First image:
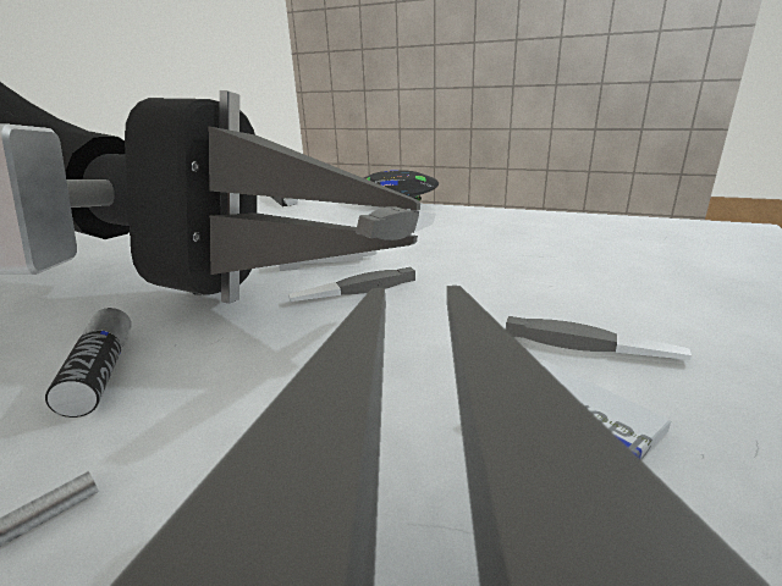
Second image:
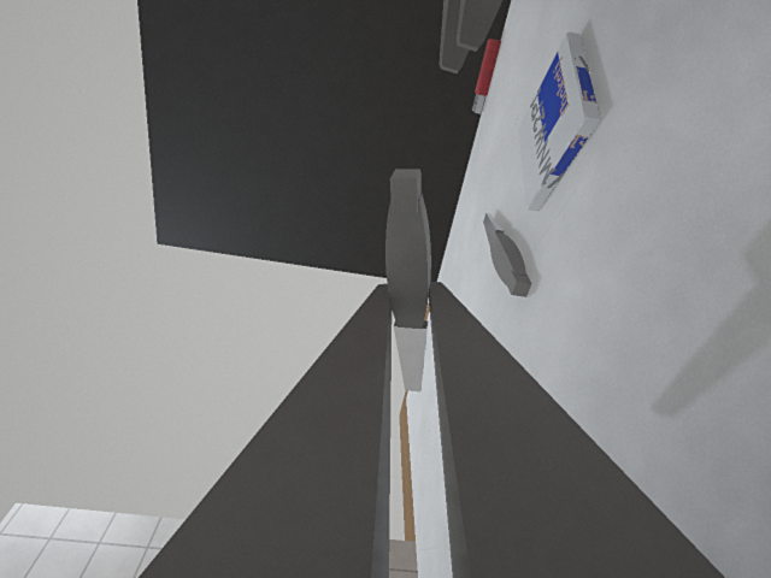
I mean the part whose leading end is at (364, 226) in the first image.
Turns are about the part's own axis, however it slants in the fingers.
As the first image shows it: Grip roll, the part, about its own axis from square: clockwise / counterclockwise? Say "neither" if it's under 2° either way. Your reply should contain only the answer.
clockwise
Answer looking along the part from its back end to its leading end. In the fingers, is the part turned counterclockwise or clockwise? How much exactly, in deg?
counterclockwise, 10°
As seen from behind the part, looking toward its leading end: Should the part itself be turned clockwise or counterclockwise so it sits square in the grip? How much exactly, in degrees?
clockwise, 10°
